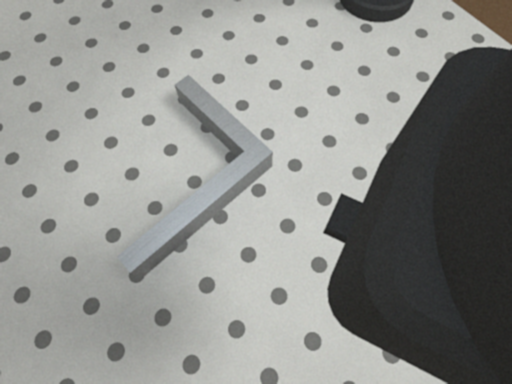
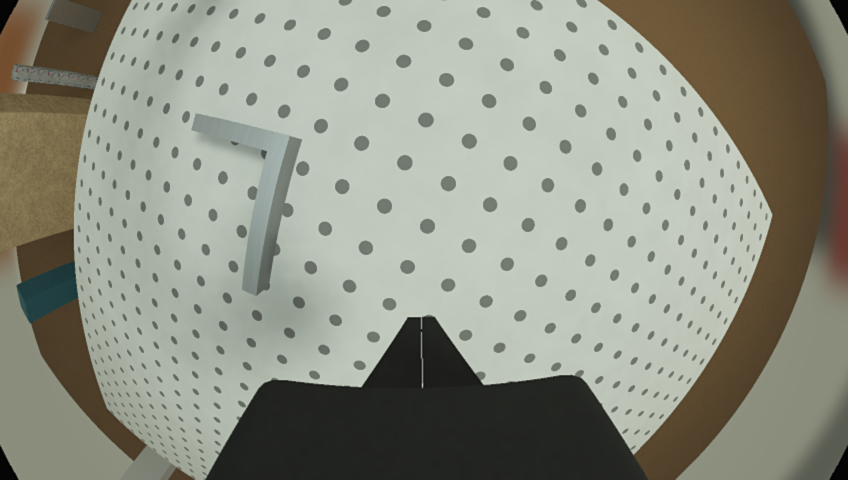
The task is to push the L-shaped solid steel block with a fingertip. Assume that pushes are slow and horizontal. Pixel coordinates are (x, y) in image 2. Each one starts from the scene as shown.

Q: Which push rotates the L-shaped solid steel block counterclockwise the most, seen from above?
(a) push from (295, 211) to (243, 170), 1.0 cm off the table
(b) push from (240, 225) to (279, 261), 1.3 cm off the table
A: (b)
